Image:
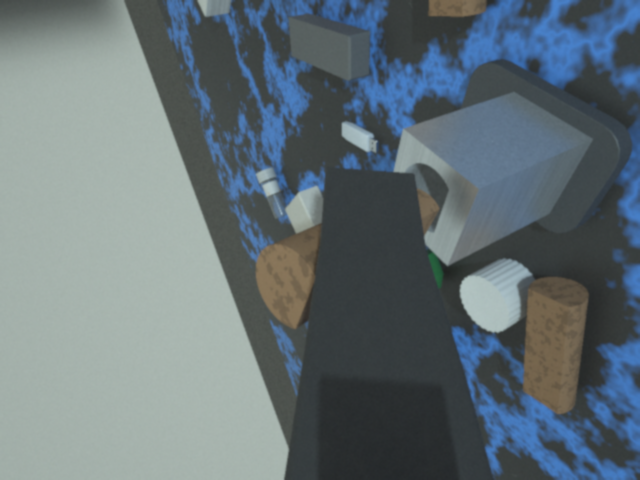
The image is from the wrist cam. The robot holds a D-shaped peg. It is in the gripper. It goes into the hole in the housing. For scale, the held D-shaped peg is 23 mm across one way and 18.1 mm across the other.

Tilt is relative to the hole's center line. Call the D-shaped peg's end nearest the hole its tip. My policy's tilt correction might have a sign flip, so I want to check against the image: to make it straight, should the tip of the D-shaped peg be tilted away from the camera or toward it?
The tip should be tilted toward the camera.

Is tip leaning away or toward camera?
away

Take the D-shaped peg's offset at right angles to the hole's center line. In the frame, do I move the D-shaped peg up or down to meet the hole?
up

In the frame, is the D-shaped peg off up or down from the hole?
down

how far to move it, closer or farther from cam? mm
farther, 3 mm
